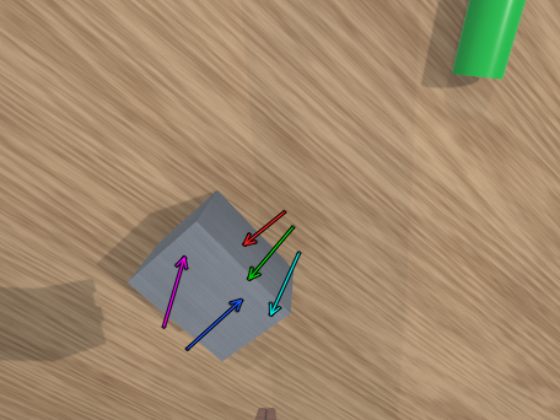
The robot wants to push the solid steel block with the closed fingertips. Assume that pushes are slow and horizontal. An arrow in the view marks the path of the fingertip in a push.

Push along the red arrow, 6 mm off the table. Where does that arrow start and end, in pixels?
From (284, 211) to (244, 244)

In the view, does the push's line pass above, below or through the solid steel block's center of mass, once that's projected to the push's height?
Through it

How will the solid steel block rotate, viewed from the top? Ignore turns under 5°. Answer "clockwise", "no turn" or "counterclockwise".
no turn
